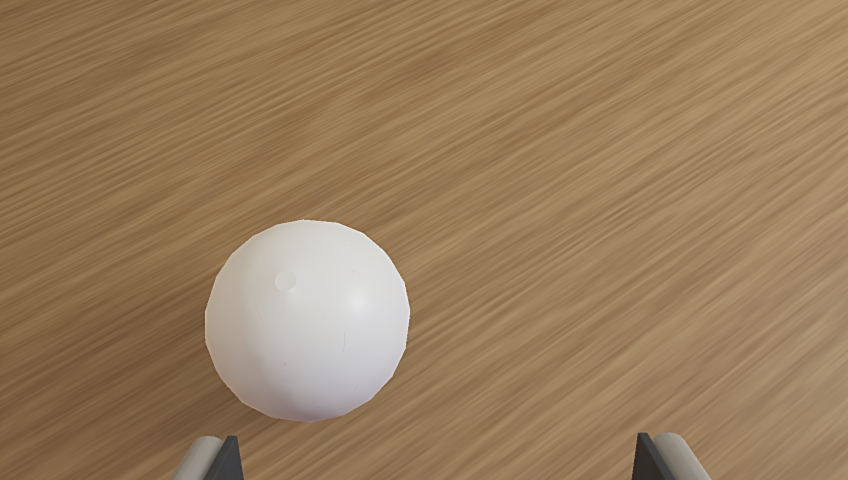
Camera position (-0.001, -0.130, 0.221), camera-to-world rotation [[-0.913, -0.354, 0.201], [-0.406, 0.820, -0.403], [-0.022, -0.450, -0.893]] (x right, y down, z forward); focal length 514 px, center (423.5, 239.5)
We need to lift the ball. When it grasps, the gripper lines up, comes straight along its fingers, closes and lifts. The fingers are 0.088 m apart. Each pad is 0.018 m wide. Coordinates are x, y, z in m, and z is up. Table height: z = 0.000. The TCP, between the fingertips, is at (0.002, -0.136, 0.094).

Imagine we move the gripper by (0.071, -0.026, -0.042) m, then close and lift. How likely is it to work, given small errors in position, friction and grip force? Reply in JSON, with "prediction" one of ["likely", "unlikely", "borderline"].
{"prediction": "borderline"}
